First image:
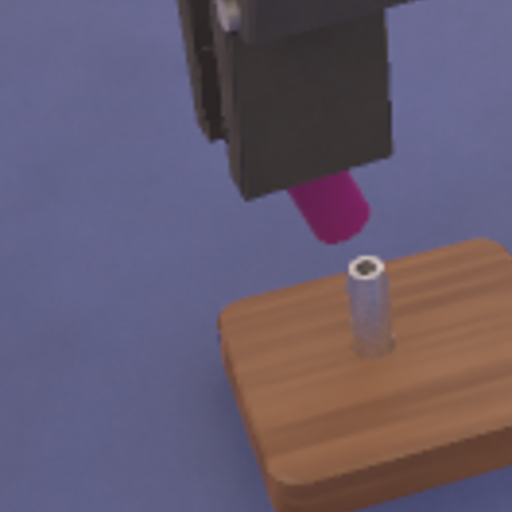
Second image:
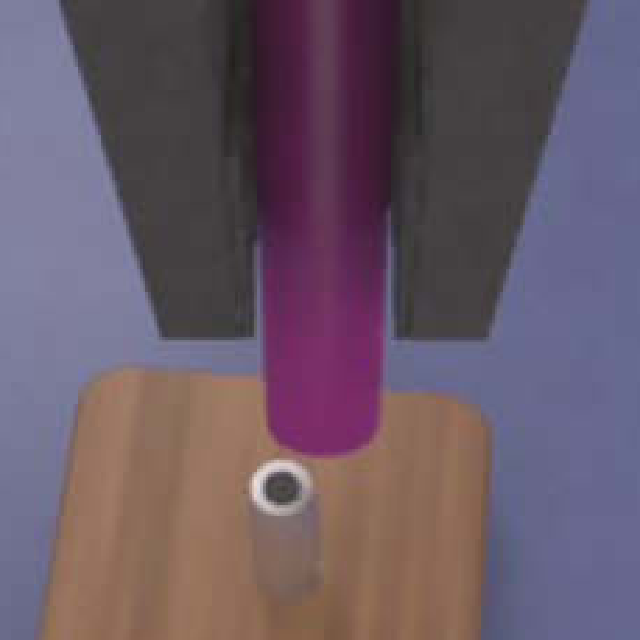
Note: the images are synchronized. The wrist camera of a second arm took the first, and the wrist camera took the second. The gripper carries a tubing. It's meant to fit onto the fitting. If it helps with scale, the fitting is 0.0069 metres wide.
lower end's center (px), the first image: [342, 221]
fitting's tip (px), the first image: [365, 267]
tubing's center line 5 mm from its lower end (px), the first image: [329, 199]
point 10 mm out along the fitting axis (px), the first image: [360, 214]
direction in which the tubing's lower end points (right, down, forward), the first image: [0.39, 0.74, 0.55]
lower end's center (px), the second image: [322, 422]
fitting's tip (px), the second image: [281, 488]
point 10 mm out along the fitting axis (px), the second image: [277, 420]
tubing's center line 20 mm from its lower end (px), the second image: [323, 176]
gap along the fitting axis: 7 mm
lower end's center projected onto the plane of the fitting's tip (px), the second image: [323, 469]
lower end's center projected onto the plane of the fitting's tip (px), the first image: [346, 257]

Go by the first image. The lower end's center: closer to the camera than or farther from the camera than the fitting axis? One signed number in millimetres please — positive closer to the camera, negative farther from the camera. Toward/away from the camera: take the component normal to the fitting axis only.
-3

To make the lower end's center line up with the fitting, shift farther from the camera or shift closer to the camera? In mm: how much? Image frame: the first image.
3 mm closer

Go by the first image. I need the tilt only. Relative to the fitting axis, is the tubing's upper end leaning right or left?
left

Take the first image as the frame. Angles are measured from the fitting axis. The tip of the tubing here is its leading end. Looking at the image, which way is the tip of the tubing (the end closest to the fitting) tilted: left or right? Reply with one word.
right

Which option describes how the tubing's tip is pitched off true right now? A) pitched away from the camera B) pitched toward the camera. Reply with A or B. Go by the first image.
A

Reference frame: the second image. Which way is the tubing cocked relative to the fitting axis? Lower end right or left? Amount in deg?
1° left
